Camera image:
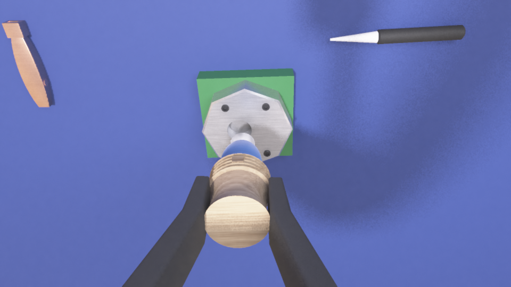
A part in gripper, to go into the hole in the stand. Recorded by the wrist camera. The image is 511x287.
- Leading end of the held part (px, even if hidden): (242, 143)
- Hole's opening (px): (239, 130)
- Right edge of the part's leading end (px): (254, 144)
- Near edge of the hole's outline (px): (240, 120)
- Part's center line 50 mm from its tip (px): (239, 192)
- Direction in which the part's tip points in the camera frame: [-0.01, -0.45, 0.89]
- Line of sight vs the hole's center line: 32°
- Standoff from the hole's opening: 12 mm
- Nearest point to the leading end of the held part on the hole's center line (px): (238, 140)
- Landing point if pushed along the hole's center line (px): (243, 132)
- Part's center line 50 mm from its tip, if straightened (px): (238, 200)

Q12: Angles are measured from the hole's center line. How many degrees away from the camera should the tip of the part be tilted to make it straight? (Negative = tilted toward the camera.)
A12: -6°

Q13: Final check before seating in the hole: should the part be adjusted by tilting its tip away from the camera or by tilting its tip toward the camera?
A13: It should be adjusted by tilting its tip 6° toward the camera.

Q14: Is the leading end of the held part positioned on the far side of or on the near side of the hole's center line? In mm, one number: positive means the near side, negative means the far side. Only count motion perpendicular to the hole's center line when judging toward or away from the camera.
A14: -1
